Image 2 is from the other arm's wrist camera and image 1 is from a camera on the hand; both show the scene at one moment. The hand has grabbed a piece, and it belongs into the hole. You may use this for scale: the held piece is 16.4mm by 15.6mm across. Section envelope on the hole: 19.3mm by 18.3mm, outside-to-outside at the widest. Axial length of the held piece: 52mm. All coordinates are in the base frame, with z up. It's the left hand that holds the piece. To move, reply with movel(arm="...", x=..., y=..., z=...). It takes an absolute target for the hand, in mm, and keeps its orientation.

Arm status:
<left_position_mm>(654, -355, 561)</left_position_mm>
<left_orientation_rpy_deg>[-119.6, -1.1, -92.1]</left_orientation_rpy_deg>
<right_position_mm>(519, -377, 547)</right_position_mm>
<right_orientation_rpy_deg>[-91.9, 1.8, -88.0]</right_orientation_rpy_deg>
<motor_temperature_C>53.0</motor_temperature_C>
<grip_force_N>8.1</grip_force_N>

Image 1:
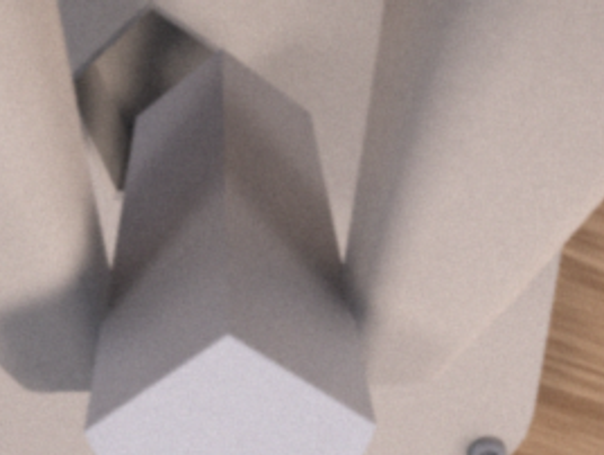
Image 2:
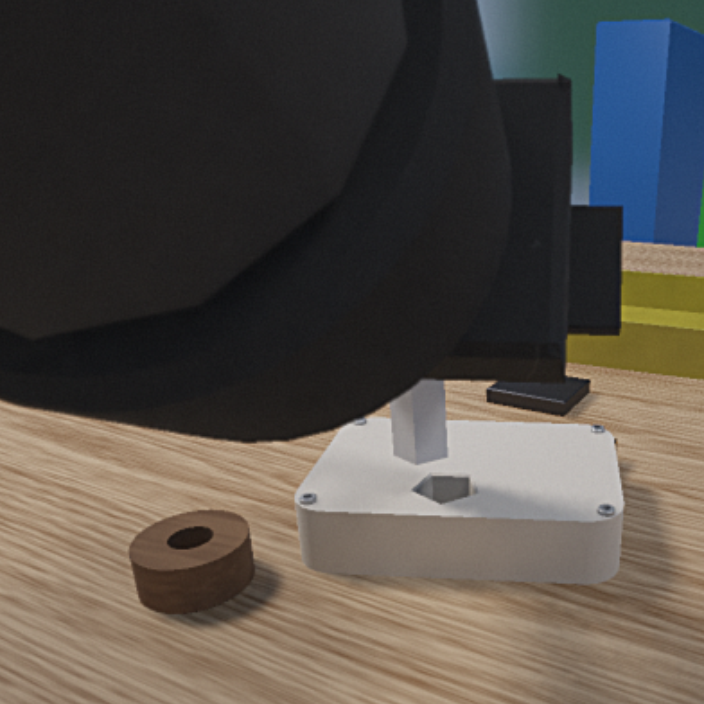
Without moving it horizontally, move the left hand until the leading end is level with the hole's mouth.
movel(arm="left", x=654, y=-355, z=549)
